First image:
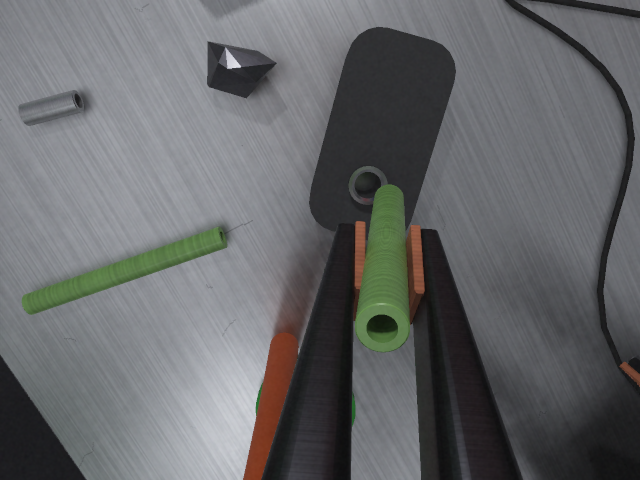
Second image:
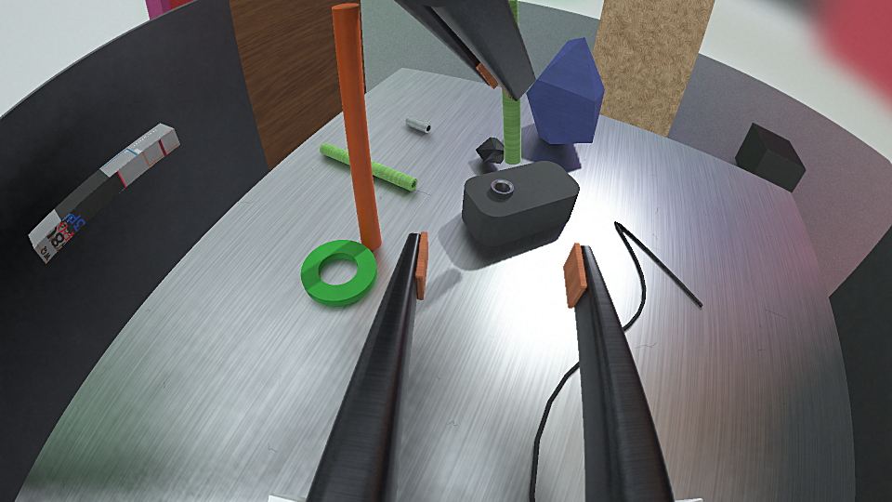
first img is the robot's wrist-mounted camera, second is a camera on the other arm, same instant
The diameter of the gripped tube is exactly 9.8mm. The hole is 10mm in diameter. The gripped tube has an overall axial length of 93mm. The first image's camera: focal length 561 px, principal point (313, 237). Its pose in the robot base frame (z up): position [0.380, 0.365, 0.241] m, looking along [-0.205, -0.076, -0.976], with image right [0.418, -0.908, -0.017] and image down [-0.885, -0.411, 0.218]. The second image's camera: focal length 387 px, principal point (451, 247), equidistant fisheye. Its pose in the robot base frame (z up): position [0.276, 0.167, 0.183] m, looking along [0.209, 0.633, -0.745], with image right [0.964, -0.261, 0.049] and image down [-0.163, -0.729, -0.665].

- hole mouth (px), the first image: (368, 185)
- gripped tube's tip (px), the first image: (389, 198)
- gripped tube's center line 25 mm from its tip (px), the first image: (387, 219)
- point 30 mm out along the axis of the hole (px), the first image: (375, 197)
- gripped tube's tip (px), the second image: (512, 159)
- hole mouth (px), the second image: (502, 186)
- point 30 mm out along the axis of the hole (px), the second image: (509, 146)
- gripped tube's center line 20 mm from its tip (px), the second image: (512, 130)
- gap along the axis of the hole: 24.0 mm
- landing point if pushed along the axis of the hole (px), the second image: (506, 191)
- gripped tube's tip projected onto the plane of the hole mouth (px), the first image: (381, 189)

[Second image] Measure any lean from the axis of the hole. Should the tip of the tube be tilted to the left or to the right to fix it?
The tip should be tilted to the left.

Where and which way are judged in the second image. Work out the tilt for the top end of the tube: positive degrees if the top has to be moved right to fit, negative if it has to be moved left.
+9°

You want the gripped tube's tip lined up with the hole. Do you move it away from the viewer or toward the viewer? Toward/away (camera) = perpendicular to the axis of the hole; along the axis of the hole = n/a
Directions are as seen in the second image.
away

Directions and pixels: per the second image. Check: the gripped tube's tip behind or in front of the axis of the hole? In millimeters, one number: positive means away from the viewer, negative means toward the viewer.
-4.2
